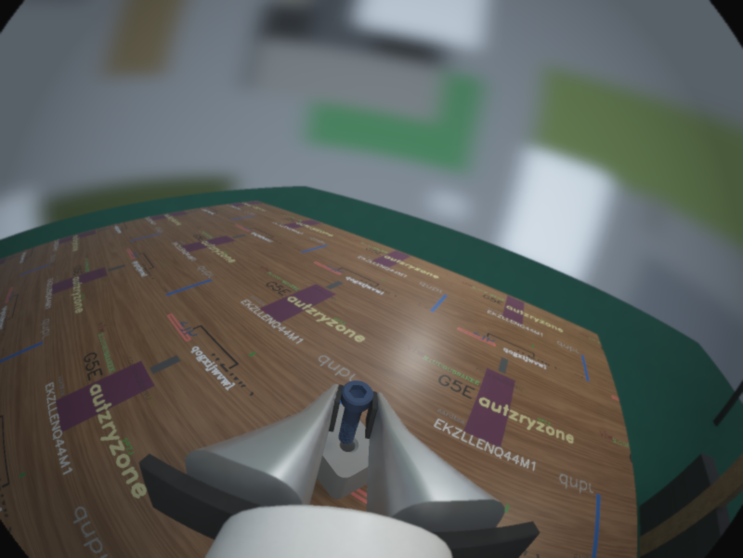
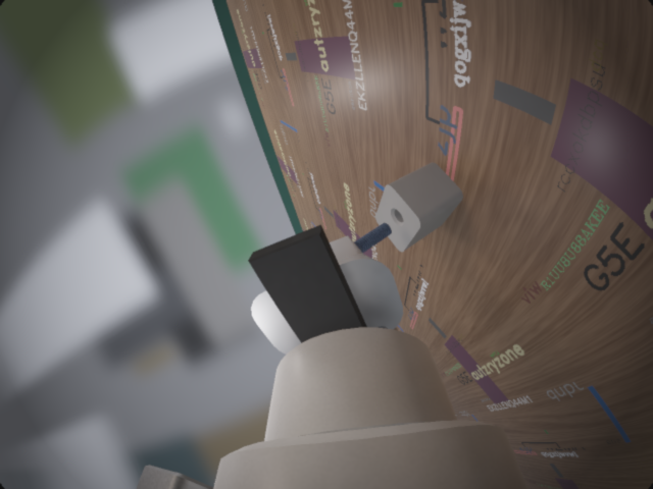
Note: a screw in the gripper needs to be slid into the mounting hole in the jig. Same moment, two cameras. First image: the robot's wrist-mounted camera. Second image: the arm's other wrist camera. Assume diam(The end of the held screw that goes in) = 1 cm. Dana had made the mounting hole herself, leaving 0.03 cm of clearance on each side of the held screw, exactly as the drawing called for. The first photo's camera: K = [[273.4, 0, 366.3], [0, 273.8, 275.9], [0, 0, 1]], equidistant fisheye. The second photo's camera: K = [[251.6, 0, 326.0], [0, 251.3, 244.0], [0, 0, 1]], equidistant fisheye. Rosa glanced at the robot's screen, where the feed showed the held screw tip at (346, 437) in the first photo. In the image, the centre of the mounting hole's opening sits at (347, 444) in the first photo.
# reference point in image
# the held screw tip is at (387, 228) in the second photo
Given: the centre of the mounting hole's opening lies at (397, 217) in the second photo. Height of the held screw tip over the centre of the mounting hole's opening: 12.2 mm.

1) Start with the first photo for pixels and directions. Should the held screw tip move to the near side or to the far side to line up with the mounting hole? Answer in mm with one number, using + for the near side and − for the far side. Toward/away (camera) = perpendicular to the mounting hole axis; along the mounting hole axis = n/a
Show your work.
The first photo: tip at (346, 437), mounting hole at (347, 444)
The second photo: tip at (387, 228), mounting hole at (397, 217)
Let g be the gap along the axis, d the offset away from the first photo's camera, and s the offset to the right in the first photo
s ≈ -2.2 mm
In the first photo it looks 3.8 mm out along the axis: 0.51 g + 0.86 d + 0.01 s = 3.8
In the second photo it looks 10.0 mm out along the axis: 0.87 g + 0.42 d - 0.24 s = 10.0
Solving: g = 12.2 mm, d = -2.8 mm
So: -2.8
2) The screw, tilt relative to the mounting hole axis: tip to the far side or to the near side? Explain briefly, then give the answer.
If it were straight, the screw would be seen about 32° from end-on
It's seen about 27° from end-on
Its rear end leans 32 - 27 = 5° to the near side, so its tip points to the far side
So: Far side
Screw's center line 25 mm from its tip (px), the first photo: (350, 419)
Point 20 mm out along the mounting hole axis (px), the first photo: (352, 428)
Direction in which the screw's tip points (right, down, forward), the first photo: [-0.17, 0.85, 0.49]
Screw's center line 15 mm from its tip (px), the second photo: (371, 239)
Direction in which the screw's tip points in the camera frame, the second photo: [0.81, -0.51, 0.28]
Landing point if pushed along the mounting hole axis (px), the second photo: (400, 220)
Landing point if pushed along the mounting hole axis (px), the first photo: (343, 446)
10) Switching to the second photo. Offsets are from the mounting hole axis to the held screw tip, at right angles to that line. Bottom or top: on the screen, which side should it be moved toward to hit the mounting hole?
top
